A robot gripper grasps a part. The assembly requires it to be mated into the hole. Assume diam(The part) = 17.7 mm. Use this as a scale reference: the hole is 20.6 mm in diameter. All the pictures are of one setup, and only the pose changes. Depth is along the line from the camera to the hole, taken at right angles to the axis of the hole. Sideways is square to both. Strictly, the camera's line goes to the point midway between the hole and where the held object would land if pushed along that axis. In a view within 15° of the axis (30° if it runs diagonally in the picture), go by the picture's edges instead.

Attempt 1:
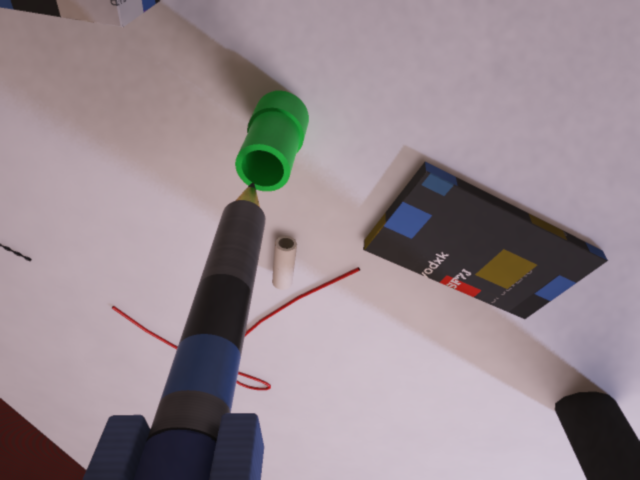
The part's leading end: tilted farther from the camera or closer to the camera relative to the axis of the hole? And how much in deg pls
8° farther
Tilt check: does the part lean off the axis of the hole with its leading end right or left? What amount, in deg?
3° left
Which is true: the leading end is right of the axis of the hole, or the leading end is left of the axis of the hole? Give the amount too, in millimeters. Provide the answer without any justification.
1.8 mm left
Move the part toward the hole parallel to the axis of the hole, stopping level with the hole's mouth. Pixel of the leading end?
[258, 168]
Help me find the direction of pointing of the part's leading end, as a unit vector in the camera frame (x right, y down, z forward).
[-0.01, -0.60, 0.80]

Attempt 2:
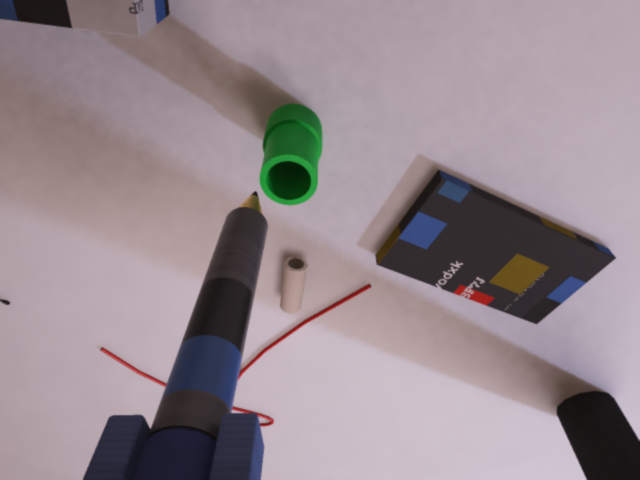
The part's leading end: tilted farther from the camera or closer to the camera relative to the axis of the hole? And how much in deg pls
4° farther
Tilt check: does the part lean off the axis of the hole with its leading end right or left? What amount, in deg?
1° right
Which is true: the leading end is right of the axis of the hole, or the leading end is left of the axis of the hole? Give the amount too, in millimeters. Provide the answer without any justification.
14.1 mm left
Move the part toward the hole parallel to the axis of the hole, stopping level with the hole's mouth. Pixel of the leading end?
[255, 191]
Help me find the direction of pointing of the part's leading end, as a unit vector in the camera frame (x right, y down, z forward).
[0.00, -0.57, 0.82]

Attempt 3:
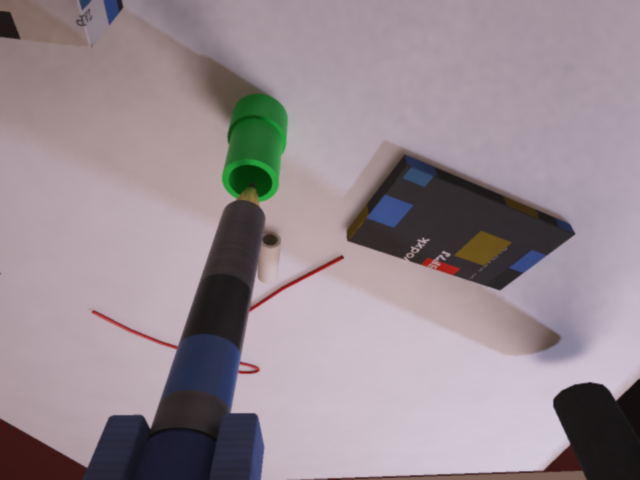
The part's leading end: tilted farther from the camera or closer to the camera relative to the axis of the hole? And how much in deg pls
11° farther
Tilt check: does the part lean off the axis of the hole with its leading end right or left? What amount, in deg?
3° right
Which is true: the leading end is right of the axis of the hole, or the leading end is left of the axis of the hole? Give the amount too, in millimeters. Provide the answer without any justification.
1.1 mm right
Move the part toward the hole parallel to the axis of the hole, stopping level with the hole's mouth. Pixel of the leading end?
[254, 175]
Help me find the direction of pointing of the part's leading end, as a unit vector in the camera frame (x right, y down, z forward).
[-0.01, -0.60, 0.80]

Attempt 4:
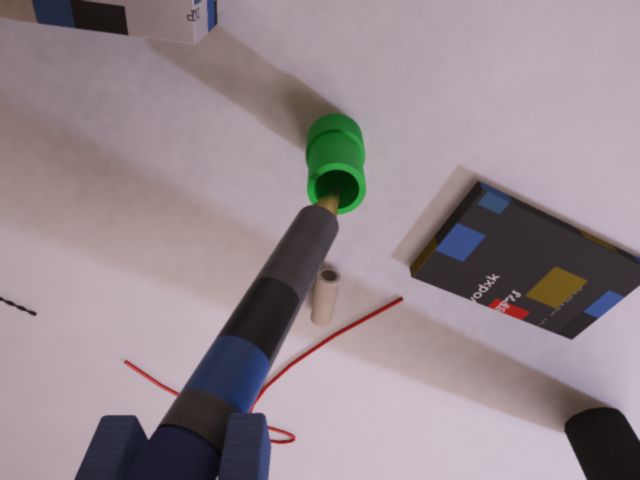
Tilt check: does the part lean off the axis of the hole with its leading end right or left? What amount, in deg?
17° right
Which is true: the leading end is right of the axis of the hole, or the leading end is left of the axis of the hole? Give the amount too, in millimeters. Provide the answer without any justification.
0.3 mm right
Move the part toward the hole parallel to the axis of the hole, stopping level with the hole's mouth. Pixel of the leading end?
[337, 188]
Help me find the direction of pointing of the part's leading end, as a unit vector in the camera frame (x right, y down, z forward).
[0.30, -0.57, 0.76]

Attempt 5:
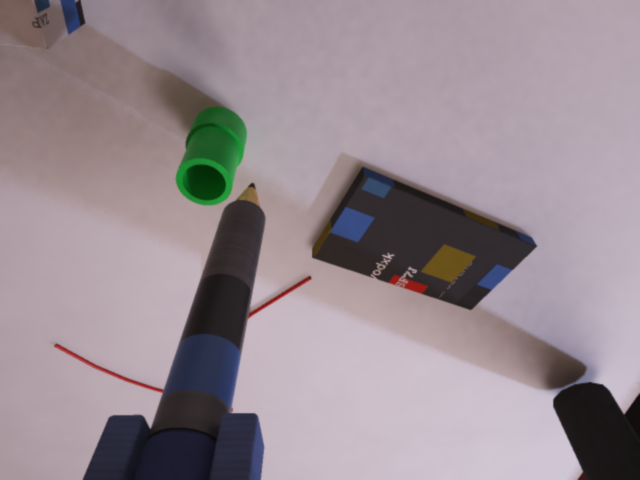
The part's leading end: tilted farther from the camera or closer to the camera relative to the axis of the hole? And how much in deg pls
2° farther
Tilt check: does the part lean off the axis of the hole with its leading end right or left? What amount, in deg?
3° right
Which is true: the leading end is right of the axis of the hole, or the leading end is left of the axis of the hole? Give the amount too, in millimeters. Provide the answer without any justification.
21.6 mm right
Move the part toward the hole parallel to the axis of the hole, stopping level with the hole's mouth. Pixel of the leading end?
[254, 172]
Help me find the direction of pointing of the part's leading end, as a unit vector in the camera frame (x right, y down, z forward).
[-0.01, -0.60, 0.80]

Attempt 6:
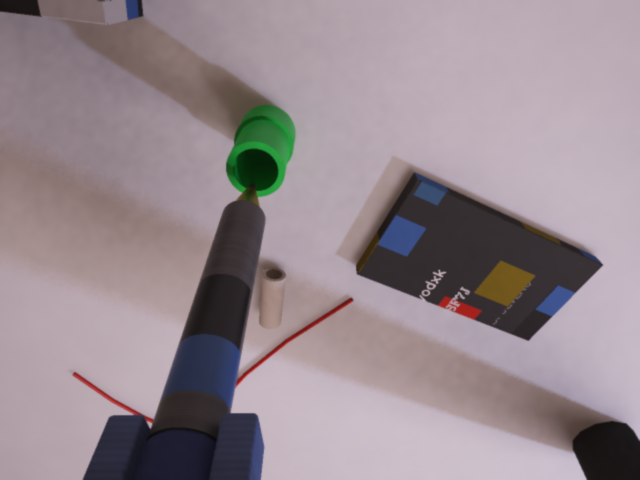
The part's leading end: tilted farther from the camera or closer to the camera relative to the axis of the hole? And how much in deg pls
5° closer
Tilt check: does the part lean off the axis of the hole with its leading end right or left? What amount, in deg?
2° left
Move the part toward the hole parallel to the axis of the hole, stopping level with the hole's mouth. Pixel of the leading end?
[253, 183]
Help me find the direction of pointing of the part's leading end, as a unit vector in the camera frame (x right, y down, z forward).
[-0.01, -0.60, 0.80]

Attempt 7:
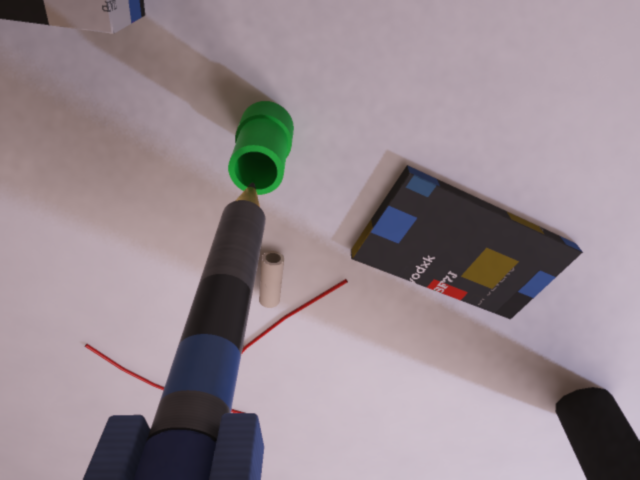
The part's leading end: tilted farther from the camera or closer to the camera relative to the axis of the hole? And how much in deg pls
0°
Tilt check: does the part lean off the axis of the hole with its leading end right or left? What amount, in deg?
0°
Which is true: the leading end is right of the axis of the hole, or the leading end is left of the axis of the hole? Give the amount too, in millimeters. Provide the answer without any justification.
0.0 mm
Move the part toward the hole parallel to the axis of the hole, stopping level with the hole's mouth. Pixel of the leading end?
[256, 171]
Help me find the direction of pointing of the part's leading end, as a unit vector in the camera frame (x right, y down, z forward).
[-0.01, -0.60, 0.80]

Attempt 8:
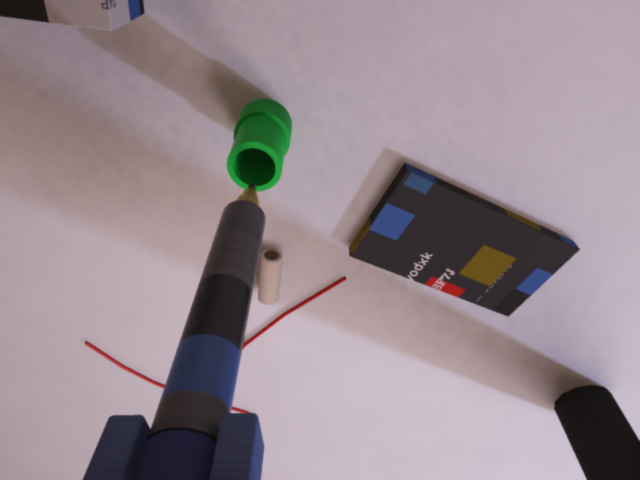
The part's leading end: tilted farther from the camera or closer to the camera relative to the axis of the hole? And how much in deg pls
0°
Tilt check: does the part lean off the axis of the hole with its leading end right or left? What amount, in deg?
0°
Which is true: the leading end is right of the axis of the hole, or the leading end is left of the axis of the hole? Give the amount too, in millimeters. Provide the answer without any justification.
1.1 mm right
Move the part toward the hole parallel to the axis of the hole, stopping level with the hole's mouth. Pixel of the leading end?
[256, 168]
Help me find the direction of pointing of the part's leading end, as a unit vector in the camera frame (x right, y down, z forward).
[-0.01, -0.60, 0.80]
